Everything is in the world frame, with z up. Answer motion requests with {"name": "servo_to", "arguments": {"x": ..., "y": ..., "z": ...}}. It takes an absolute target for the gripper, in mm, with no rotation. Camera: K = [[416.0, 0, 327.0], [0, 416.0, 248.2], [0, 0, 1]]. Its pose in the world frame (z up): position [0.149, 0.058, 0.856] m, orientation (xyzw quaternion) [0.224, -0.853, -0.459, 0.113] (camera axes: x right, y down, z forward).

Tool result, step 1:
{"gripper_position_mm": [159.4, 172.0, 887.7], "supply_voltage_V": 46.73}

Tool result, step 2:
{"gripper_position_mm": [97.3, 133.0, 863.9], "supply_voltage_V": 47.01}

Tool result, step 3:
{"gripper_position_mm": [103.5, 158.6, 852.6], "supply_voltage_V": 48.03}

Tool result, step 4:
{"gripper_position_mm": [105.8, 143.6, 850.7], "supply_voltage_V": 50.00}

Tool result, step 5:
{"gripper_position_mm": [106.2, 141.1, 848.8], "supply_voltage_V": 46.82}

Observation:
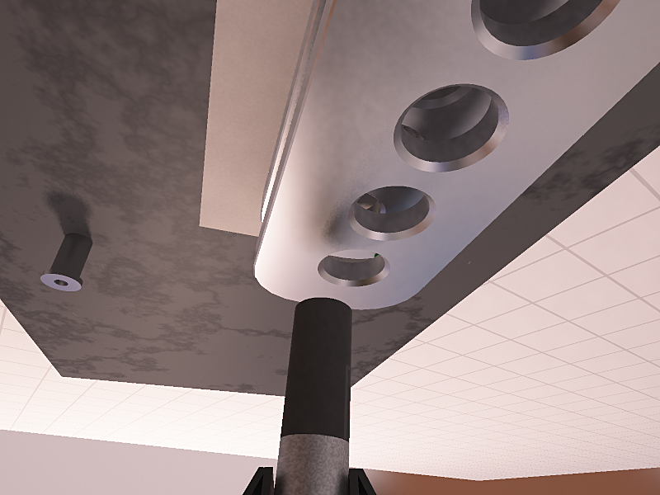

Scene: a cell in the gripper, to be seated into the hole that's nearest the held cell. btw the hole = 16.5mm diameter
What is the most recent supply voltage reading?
46.82 V
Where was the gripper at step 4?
[105.8, 143.6, 850.7]
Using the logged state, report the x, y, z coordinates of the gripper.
[106.2, 141.1, 848.8]
